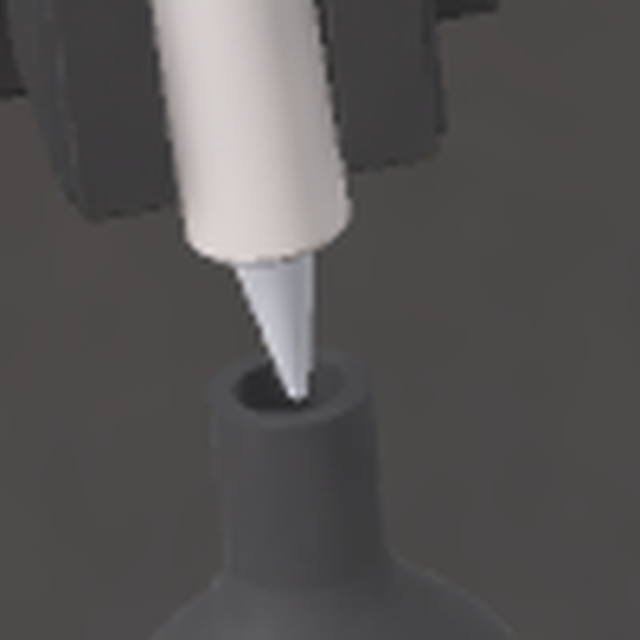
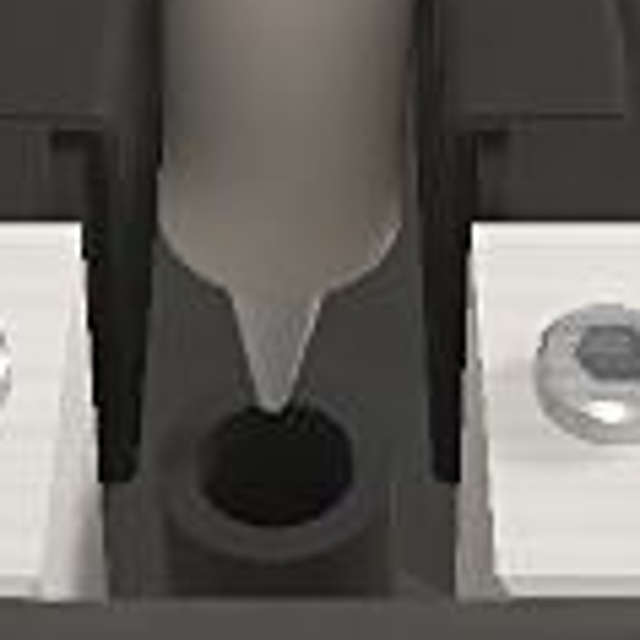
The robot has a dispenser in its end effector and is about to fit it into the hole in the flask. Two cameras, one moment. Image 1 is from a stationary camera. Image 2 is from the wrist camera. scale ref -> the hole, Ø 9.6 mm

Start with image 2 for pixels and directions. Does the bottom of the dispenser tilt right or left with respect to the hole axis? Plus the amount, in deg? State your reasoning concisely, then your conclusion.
Bottom at (272, 401)
30 mm back along its center line: (286, 30)
If it were straight, that would be at (255, 17)
The difference has a component of 30.1 px right
At about 18.56 px/mm, that's 30.1 / 18.56 = 1.6 mm
Its top leans asin(1.6 / 30) = 3° that way, so its bottom points left
Answer: left, 3°

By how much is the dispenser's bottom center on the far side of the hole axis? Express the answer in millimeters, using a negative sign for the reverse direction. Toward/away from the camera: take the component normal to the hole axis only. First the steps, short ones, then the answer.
Image 2: bottom at (272, 401), hole at (275, 463)
Image 1: bottom at (298, 394), hole at (289, 386)
Let g be the gap along the axis, d the offset away from image 2's camera, and s the offset to the right in image 2
s ≈ 0.0 mm
In image 2 it looks 3.6 mm out along the axis: 0.65 g + 0.76 d = 3.6
In image 1 it looks -0.8 mm out along the axis: 0.87 g - 0.48 d - 0.09 s = -0.8
Solving: g = 1.2 mm, d = 3.8 mm
Answer: +3.8

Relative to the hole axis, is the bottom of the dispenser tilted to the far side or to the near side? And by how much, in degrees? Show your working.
If it were straight, the dispenser would be seen about 42° from end-on
It's seen about 40° from end-on
Its top leans 42 - 40 = 2° to the near side, so its bottom points to the far side
Answer: far side, 2°
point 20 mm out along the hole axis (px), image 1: (267, 181)
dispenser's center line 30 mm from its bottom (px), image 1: (243, 80)
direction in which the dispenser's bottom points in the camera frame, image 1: [0.09, 0.90, 0.44]
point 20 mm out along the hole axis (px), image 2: (264, 217)
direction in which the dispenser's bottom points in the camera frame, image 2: [-0.04, 0.81, 0.58]
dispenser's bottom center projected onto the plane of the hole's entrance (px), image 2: (273, 415)
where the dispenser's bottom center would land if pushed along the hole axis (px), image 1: (299, 406)

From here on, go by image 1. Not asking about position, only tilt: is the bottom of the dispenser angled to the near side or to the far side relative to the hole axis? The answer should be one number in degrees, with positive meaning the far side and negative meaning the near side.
-1

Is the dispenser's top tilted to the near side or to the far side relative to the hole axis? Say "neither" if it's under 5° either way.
neither
